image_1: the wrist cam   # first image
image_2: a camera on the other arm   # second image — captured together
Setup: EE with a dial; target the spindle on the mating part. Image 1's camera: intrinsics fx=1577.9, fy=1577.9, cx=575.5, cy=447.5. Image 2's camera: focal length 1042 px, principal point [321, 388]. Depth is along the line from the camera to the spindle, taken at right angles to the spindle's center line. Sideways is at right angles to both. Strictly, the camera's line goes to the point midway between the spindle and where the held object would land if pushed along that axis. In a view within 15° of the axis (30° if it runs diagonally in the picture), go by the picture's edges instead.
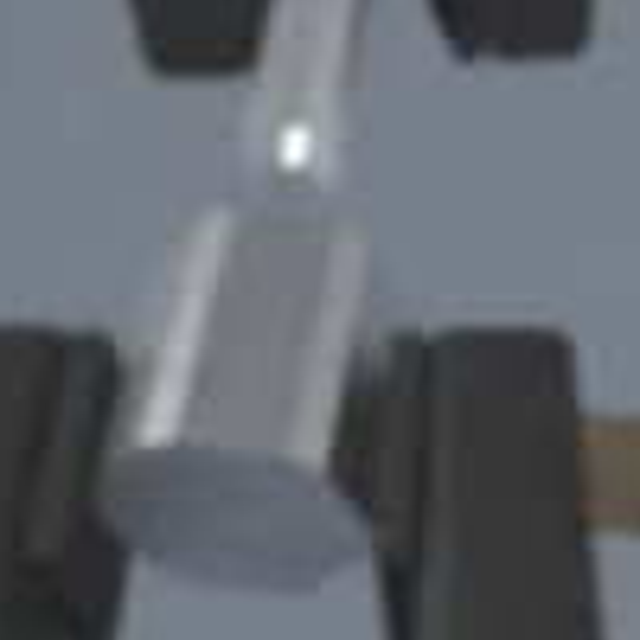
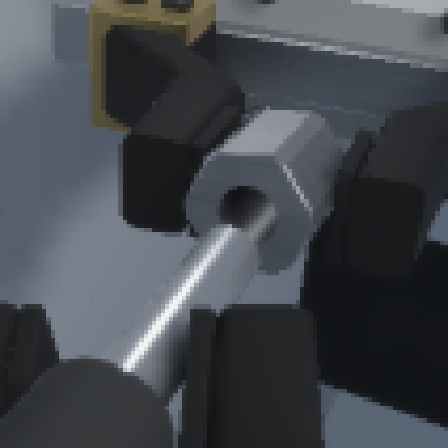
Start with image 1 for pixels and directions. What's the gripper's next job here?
Tilt the dial's back end 2° right, pivoting on its leading end. Shift the dial 0.0013 m left. Then guide it straight on.
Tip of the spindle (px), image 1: [288, 184]
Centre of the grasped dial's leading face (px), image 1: [286, 293]
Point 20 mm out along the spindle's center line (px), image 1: [246, 404]
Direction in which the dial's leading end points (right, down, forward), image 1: [0.07, -0.81, 0.59]
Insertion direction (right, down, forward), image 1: [0.03, -0.81, 0.59]
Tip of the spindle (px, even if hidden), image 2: [232, 250]
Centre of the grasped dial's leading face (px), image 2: [247, 215]
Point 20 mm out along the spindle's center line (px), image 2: [278, 189]
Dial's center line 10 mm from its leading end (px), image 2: [272, 188]
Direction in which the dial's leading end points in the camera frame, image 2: [-0.27, 0.51, -0.82]
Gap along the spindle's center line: 0.0104 m
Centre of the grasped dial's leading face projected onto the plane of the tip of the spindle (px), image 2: [221, 249]
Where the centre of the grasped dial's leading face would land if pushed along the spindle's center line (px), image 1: [306, 185]
